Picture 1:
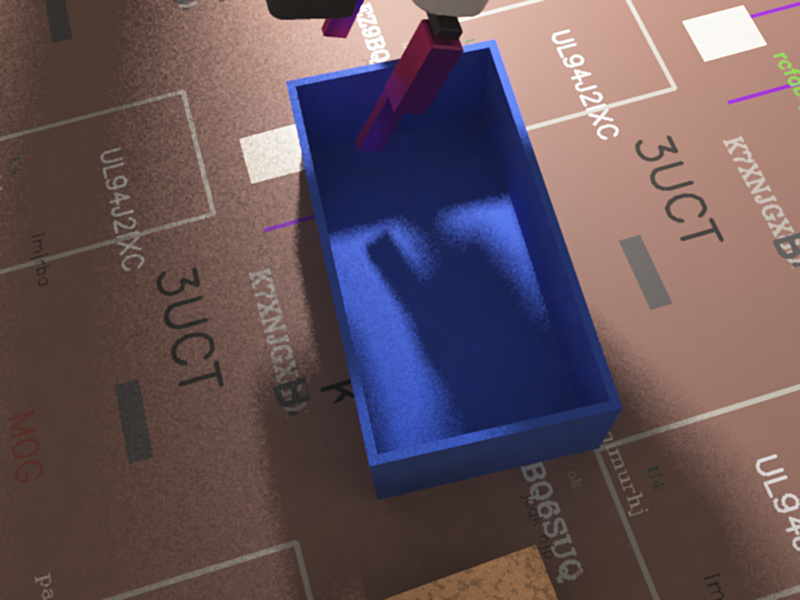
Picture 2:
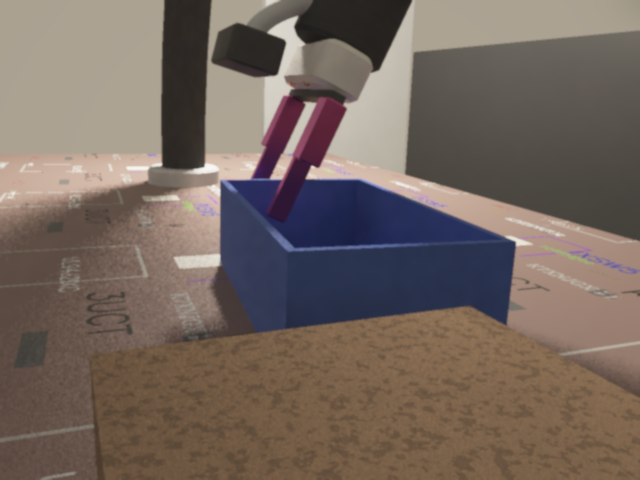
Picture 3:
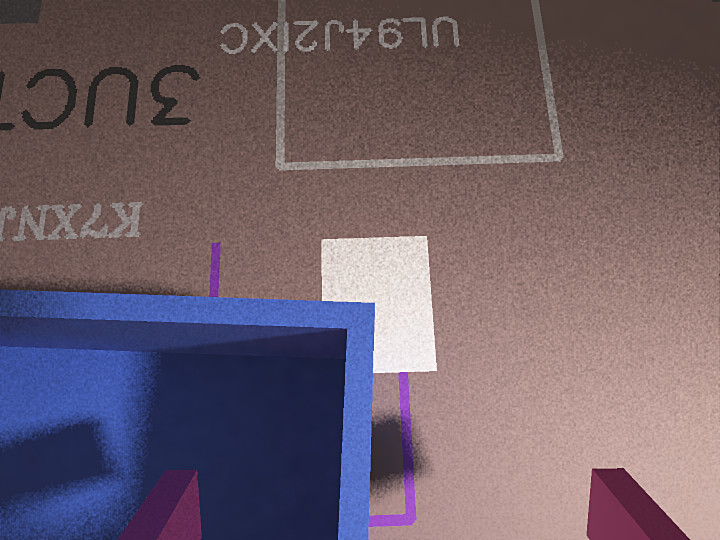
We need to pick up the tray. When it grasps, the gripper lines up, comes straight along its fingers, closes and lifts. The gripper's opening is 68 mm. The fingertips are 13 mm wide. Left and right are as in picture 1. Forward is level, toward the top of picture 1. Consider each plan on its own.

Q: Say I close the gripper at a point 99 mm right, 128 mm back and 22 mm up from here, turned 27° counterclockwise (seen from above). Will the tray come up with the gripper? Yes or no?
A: No

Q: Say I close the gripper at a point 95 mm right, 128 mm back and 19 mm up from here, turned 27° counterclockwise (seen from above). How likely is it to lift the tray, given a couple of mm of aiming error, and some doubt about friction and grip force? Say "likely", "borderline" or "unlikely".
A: borderline

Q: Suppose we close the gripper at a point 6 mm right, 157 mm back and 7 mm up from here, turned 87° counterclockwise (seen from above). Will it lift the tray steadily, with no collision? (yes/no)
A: yes

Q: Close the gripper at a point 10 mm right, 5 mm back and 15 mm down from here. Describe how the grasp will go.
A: It's held firmly, and lifts cleanly.

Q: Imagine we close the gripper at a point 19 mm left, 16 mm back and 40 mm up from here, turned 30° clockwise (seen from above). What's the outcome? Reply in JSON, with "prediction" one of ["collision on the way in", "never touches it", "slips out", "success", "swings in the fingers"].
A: {"prediction": "never touches it"}

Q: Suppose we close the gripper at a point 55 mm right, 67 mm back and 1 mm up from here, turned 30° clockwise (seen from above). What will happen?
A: A finger hits the tray on the way in.

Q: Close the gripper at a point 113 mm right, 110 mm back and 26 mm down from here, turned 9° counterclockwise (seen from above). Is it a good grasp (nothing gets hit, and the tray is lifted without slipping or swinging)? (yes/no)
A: no

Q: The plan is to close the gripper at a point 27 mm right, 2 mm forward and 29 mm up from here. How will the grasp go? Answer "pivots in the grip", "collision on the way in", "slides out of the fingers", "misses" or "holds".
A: misses
